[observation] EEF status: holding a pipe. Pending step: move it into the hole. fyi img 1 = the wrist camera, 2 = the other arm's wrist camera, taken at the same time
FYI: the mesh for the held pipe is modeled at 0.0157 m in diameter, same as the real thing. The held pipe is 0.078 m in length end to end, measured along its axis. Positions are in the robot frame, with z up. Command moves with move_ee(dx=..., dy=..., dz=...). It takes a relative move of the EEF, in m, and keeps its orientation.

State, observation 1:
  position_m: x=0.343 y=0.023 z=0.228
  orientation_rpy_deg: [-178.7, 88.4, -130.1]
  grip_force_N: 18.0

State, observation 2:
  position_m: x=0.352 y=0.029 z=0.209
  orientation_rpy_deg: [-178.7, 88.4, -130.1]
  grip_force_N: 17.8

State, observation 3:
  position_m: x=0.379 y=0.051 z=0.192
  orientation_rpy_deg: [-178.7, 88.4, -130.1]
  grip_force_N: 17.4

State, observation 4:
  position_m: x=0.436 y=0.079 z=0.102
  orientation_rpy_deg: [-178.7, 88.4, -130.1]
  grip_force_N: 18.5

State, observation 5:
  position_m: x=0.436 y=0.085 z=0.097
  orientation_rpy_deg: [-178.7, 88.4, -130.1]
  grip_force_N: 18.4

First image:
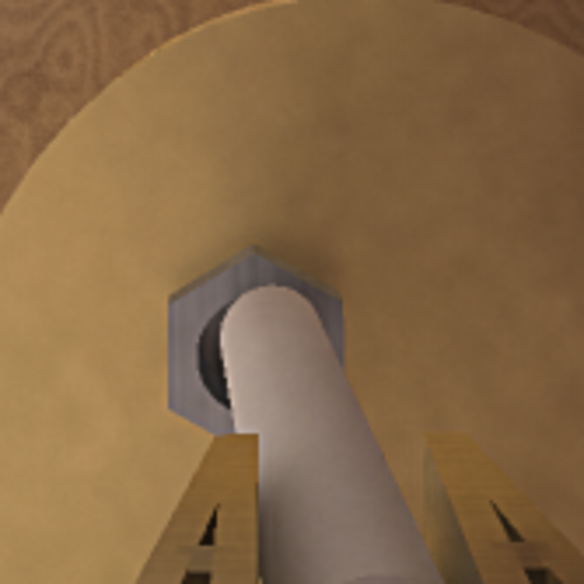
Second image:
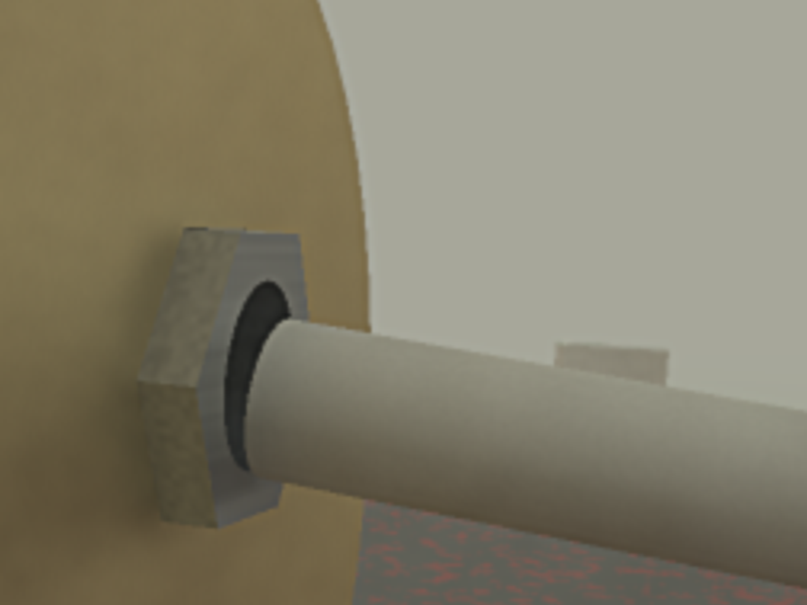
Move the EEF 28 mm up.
move_ee(dx=0.000, dy=0.000, dz=0.028)
